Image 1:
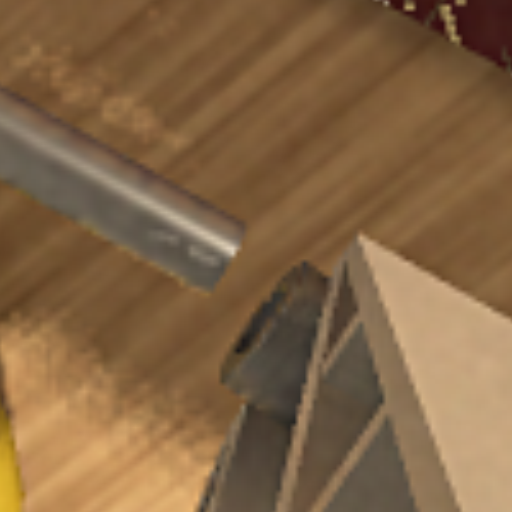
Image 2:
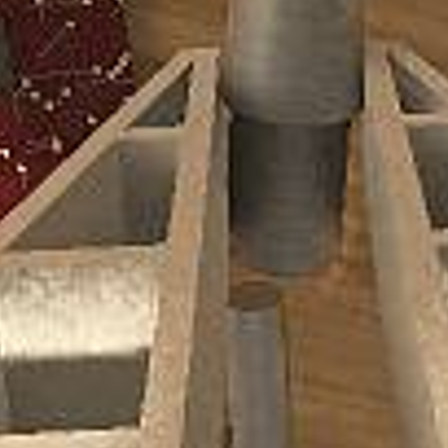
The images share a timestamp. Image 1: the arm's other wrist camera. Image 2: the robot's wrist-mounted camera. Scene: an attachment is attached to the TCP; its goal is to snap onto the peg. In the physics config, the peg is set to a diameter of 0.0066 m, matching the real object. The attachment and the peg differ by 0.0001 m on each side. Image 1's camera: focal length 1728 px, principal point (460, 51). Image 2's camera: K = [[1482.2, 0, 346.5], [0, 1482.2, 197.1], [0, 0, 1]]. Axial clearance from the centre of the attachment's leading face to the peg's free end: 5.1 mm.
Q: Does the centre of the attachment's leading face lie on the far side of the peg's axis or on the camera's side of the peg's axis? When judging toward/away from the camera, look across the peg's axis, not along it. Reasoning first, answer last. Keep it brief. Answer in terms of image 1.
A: Image 1: leading end at (261, 319), peg at (226, 259)
Image 2: leading end at (282, 249), peg at (253, 296)
Let g be the gap along the axis, d the offset away from image 1's camera, and s the offset downward in image 1
s ≈ 2.9 mm
In image 1 it looks 4.9 mm out along the axis: 0.99 g - 0.11 d = 4.9
In image 2 it looks 4.6 mm out along the axis: 0.88 g + 0.43 d - 0.22 s = 4.6
Solving: g = 5.1 mm, d = 1.7 mm
Answer: far side

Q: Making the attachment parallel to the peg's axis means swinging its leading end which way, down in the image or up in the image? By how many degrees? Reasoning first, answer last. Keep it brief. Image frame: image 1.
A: Leading end at (261, 319)
10 mm back along its center line: (358, 388)
If it were straight, that would be at (365, 377)
The difference has a component of 13.5 px down in the image
At about 12.29 px/mm, that's 13.5 / 12.29 = 1.1 mm
Its tail end leans asin(1.1 / 10) = 6° that way, so its leading end points up in the image
Answer: down, 6°

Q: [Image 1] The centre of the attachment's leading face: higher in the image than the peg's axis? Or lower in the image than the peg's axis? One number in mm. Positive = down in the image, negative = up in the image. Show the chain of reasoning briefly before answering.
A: Leading end at (261, 319), peg at (226, 259)
Gap along the axis ≈ 5.1 mm
Pushed straight on, it lands at (206, 289)
Its miss has a component of 35.8 px down in the image
Scale that way ≈ 12.53 px/mm
Offset = 35.8 / 12.53 = 2.9 mm
Answer: 2.9

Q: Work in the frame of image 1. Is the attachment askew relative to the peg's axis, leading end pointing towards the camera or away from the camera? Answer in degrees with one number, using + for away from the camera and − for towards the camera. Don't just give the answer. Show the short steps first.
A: Leading end at (261, 319)
10 mm back along its center line: (358, 388)
If it were straight, that would be at (365, 377)
The difference has a component of 0.3 px away from the camera
At about 2.51 px/mm, that's 0.3 / 2.51 = 0.1 mm
Its tail end leans asin(0.1 / 10) = 1° that way, so its leading end points towards the camera
Answer: -1
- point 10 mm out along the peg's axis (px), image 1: (332, 319)
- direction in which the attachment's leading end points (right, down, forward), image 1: [-0.79, -0.60, -0.15]
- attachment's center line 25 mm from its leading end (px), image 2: (296, 20)
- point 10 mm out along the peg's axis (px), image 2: (247, 209)
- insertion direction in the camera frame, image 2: [0.03, 0.91, 0.42]
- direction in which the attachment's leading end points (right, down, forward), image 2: [-0.07, 0.89, 0.45]
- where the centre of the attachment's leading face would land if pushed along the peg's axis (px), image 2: (285, 292)
